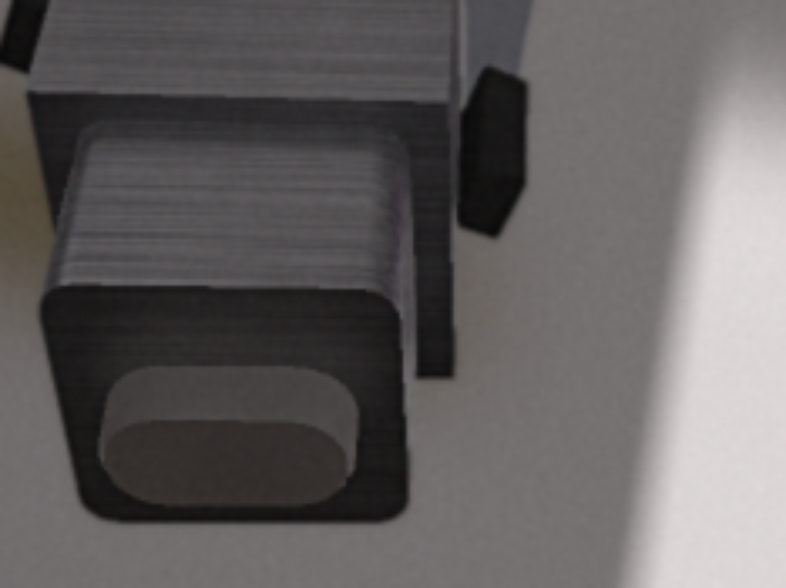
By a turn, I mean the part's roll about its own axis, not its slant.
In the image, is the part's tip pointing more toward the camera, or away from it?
toward
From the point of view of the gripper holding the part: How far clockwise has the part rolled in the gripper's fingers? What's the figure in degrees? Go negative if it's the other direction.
22.3
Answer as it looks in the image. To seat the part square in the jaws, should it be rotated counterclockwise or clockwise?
clockwise
